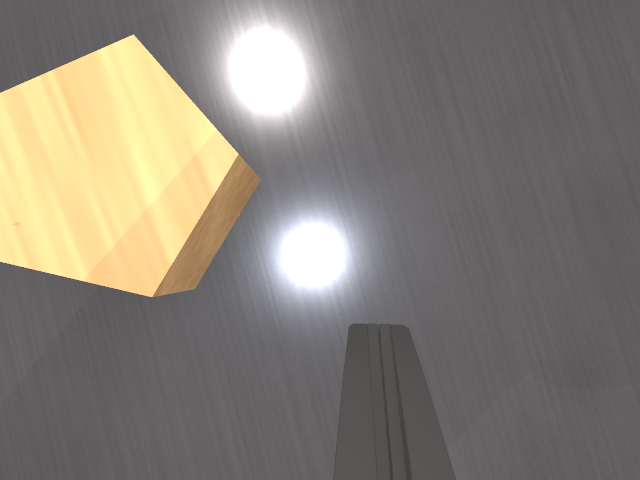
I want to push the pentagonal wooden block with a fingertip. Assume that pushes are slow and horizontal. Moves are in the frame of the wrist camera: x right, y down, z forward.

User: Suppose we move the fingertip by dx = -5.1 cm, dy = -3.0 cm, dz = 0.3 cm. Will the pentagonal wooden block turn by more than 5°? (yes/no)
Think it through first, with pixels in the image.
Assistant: The push goes from (377, 331) to (156, 201).
In the image, it goes mostly left.
The center of mass is at (130, 180). Projected to the push's height, it's at (111, 172).
The push's line passes through the center of mass.
Pushing left, through the center of mass, slides it with almost no turn.
Answer: no

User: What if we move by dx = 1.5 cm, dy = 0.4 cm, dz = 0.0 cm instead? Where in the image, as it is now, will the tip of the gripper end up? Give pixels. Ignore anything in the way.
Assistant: (443, 350)
